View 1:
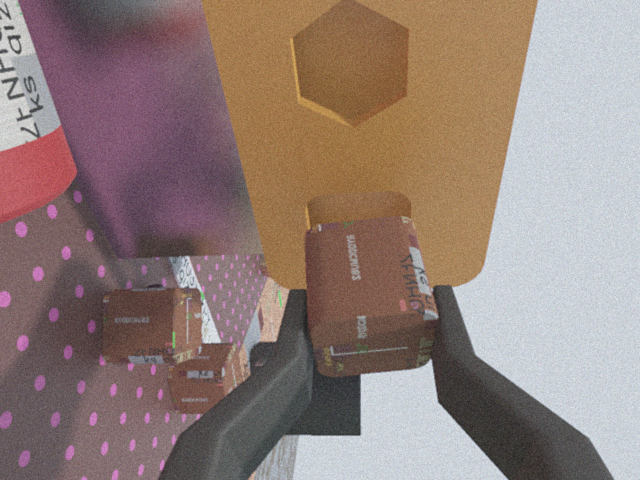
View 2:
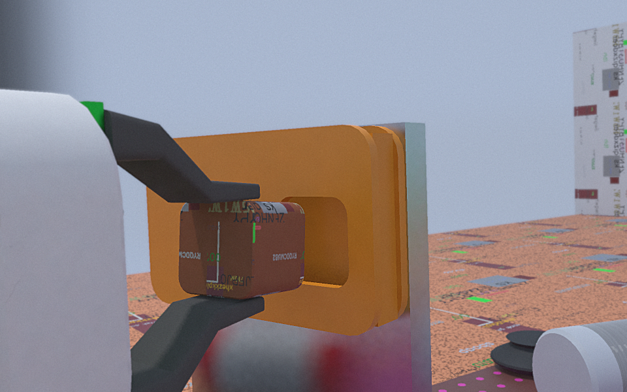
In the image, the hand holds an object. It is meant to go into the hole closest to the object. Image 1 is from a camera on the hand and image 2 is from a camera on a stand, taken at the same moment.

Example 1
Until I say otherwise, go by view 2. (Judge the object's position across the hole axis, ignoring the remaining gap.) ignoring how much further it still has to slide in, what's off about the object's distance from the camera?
it's too far
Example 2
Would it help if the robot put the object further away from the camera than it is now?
No
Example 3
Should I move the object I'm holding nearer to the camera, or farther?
I should move it nearer.
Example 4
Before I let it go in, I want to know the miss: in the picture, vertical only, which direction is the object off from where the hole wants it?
Up
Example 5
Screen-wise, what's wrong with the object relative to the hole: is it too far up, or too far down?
It's too far up on the screen.
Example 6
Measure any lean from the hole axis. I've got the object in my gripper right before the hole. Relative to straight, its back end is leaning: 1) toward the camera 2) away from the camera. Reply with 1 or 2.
1
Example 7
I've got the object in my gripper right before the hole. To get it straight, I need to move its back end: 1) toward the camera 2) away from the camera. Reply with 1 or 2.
2
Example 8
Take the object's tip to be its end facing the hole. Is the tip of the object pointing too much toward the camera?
No
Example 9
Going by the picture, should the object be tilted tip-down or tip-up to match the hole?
tip-up
